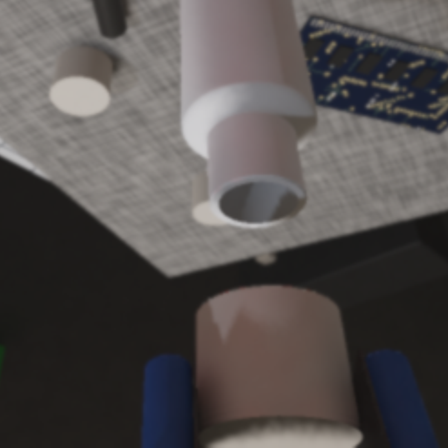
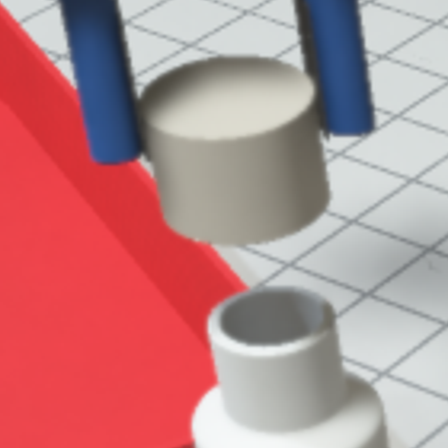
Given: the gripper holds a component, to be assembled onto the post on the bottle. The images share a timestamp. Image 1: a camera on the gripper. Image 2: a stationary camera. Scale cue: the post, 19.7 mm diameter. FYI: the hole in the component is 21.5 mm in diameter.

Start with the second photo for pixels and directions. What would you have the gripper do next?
It's lined up and straight, so push it straight on.
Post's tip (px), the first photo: [258, 203]
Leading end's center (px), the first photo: [267, 316]
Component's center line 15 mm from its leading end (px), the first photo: [276, 417]
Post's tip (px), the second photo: [271, 318]
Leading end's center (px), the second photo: [247, 202]
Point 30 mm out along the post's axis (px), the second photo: [241, 148]
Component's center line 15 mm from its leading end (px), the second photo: [229, 113]
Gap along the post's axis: 21.2 mm
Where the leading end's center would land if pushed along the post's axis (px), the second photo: [267, 320]
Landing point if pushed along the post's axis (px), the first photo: [255, 205]
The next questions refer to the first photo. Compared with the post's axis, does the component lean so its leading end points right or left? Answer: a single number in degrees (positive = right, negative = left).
1
